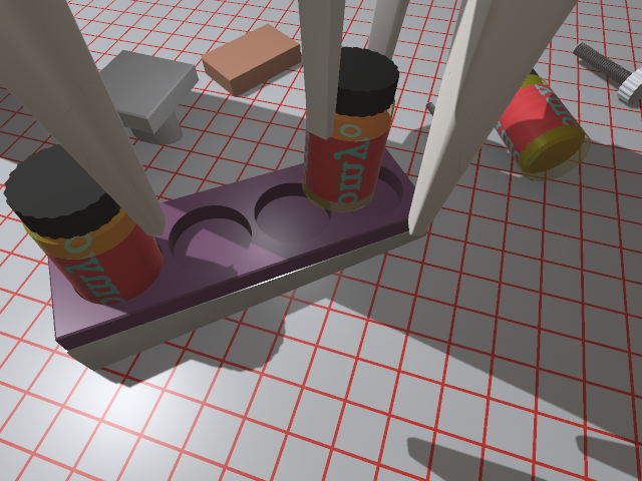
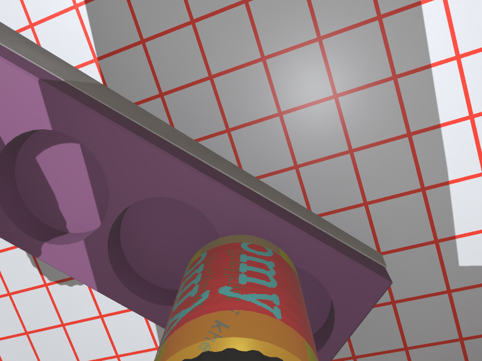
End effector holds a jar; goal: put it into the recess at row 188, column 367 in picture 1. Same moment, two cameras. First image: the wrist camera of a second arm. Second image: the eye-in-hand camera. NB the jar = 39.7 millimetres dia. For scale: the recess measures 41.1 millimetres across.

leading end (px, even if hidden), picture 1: (338, 188)
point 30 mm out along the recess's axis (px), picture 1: (375, 148)
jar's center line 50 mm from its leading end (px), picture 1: (349, 109)
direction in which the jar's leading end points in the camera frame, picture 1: [-0.08, 0.65, 0.75]
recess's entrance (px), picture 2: (275, 316)
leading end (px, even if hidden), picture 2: (241, 286)
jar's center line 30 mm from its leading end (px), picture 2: (238, 341)
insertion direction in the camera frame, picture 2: [0.10, -0.26, 0.96]
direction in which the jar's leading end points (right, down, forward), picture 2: [0.02, -0.24, 0.97]
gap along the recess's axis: 1.7 mm
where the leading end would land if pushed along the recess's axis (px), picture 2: (241, 284)
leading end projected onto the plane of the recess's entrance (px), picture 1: (337, 190)

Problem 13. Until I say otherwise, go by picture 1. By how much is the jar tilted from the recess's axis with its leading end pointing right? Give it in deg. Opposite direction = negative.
-1

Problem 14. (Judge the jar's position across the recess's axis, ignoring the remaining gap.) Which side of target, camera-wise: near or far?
Near.

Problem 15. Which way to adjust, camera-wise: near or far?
Far.

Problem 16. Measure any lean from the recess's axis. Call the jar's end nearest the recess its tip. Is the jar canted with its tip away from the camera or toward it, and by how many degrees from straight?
Tip toward the camera, 5°
